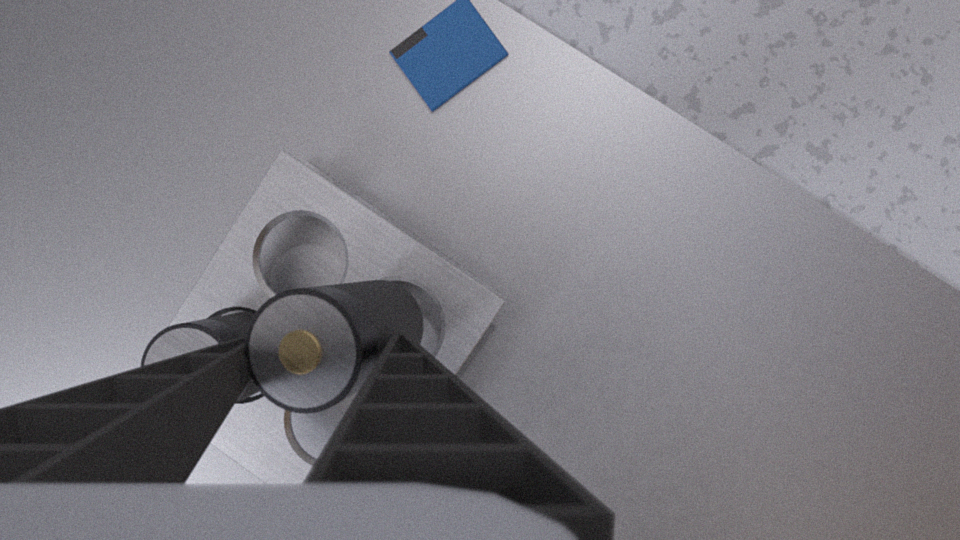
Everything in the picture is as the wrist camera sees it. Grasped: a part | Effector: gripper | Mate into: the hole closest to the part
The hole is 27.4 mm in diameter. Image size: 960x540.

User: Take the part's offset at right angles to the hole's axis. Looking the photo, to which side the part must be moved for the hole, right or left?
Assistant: Right
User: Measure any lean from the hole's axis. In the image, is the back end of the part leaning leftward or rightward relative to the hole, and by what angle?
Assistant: Leftward, 5°
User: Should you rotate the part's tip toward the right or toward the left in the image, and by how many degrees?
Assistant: Toward the left, 5°
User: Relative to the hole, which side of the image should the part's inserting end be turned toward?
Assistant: Left
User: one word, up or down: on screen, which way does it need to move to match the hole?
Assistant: down
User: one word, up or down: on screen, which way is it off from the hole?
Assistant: up
